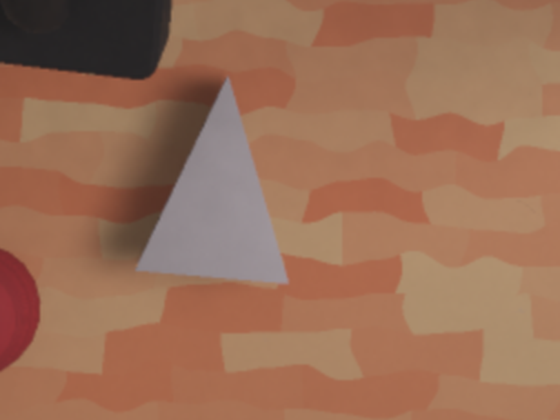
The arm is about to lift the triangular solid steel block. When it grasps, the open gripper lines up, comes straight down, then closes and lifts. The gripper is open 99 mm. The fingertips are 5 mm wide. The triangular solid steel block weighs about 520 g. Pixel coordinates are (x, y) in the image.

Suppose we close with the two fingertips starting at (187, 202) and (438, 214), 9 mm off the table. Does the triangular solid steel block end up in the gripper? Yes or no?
No
